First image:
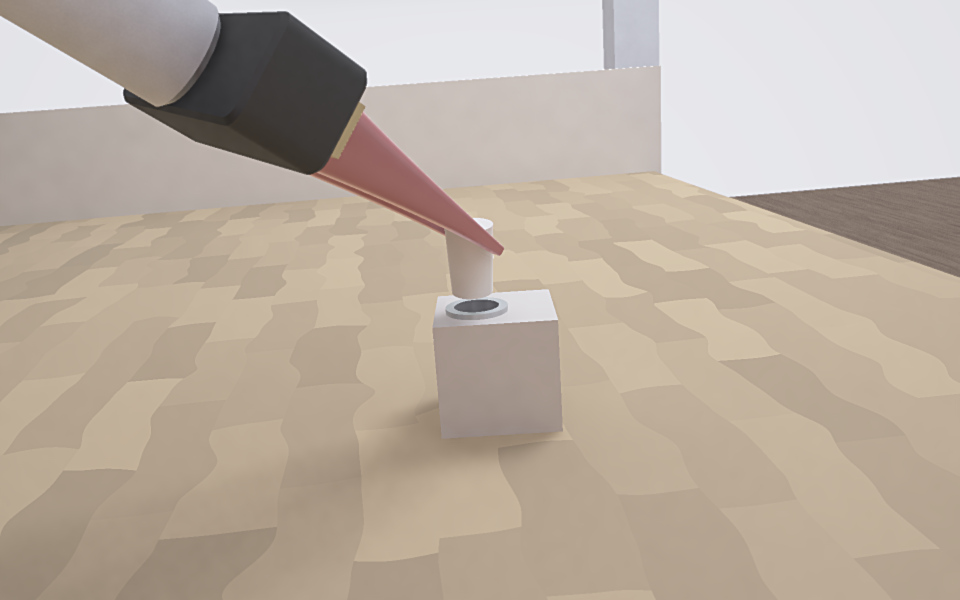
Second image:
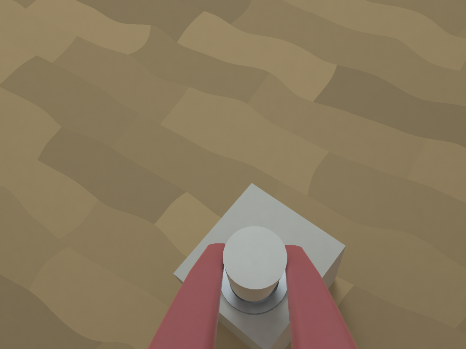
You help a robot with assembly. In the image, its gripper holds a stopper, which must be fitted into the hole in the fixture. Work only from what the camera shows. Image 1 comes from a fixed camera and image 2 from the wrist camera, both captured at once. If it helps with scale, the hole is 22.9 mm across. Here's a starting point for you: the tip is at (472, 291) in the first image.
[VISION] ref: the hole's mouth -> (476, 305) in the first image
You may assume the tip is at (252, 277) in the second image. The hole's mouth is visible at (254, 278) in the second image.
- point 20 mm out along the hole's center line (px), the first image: (473, 267)
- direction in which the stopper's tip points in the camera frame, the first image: [0.05, 0.93, 0.38]
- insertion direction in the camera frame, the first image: [0.07, 0.96, 0.27]
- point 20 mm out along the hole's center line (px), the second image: (250, 264)
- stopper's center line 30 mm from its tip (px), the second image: (254, 260)
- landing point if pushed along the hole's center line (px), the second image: (253, 282)
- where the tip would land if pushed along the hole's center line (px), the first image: (473, 306)

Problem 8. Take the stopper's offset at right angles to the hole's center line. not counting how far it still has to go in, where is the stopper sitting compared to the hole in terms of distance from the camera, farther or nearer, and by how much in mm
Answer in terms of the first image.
nearer, 1.2 mm

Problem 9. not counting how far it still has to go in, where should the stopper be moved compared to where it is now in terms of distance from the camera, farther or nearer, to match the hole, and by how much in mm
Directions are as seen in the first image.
farther, 1.2 mm

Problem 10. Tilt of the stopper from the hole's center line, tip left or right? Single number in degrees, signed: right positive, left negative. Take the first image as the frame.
-1

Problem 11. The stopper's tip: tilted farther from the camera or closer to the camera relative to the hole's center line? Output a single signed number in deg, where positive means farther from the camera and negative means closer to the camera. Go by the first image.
7

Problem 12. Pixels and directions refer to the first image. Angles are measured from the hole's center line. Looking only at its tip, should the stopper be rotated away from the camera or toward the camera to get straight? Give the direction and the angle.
Toward the camera, 7°

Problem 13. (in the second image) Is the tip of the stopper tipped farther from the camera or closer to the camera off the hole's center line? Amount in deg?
farther, 5°

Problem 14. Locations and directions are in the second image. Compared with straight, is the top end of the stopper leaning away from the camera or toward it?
Toward
